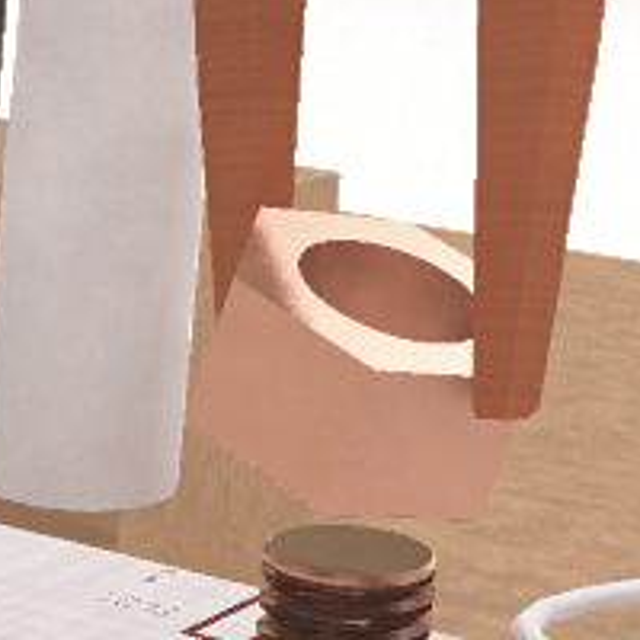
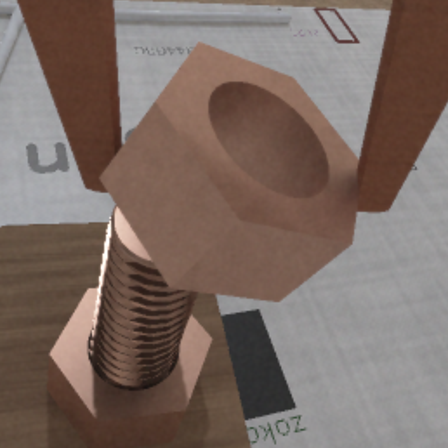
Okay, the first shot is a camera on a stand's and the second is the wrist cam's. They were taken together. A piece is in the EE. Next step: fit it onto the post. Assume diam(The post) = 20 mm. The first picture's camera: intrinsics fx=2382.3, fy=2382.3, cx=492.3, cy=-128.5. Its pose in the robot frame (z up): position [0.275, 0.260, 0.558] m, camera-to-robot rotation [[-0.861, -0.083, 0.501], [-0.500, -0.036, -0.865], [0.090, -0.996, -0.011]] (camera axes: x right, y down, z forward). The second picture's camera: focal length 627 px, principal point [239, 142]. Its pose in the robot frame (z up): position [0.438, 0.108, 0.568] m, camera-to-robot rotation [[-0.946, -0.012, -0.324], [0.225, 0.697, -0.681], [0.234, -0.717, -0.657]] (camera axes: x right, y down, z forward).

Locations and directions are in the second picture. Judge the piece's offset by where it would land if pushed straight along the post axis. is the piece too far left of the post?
no
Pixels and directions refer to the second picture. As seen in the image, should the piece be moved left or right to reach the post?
Left
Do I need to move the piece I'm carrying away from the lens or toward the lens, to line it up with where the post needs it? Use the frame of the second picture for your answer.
I need to move it away from the lens.
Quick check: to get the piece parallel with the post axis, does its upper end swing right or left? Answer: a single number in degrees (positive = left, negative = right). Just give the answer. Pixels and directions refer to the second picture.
20
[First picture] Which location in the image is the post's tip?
[351, 549]
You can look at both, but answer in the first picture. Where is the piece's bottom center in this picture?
[342, 429]
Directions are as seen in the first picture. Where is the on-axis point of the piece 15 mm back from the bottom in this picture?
[386, 306]
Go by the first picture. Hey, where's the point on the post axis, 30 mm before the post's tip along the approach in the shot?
[375, 278]
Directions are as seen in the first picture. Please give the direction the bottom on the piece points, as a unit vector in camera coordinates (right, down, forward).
[-0.33, 0.91, 0.25]
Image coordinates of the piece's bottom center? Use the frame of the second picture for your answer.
[208, 203]
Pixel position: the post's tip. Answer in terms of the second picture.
[164, 222]
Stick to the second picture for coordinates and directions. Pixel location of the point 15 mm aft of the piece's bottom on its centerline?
[263, 145]
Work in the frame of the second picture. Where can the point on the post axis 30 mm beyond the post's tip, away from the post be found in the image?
[196, 95]
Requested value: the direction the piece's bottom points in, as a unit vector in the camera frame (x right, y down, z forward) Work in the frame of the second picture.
[-0.55, 0.61, 0.57]
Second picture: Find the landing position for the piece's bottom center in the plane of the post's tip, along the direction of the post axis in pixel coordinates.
[190, 262]
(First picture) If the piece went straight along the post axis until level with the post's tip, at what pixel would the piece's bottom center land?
[329, 573]
